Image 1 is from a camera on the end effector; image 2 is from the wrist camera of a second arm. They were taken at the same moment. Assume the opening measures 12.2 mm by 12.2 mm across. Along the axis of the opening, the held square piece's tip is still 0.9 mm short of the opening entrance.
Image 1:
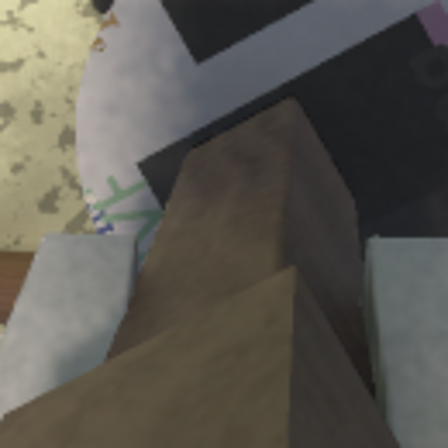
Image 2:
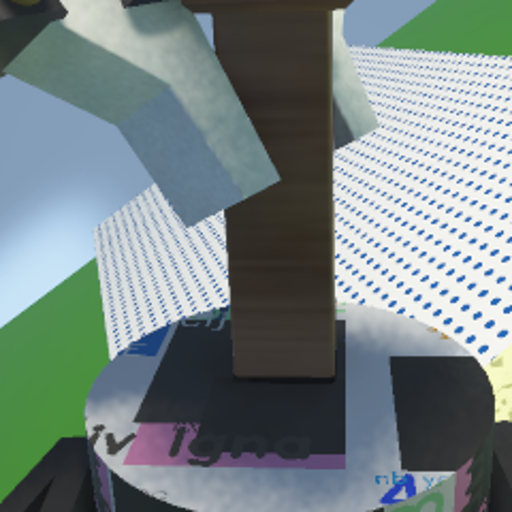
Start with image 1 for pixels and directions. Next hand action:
It's lined up and straight, so push it straight in.
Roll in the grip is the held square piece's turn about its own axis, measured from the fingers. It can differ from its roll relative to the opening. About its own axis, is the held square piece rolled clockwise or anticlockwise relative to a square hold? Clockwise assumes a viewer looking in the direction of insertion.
anticlockwise
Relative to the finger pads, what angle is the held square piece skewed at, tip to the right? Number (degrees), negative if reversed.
4
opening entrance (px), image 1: (270, 177)
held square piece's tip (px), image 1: (270, 179)
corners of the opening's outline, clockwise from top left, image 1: (182, 151), (294, 91), (359, 202), (246, 261)
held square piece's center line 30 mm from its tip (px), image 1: (248, 351)
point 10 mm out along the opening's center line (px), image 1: (264, 219)
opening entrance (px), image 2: (287, 358)
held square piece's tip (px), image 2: (287, 351)
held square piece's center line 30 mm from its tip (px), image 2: (279, 111)
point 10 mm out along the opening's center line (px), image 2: (284, 284)
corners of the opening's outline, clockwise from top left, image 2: (244, 335), (336, 335), (335, 384), (231, 383)
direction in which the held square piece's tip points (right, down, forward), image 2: [0.03, 0.94, 0.33]
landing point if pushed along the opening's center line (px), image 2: (287, 358)
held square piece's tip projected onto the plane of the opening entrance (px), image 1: (270, 176)
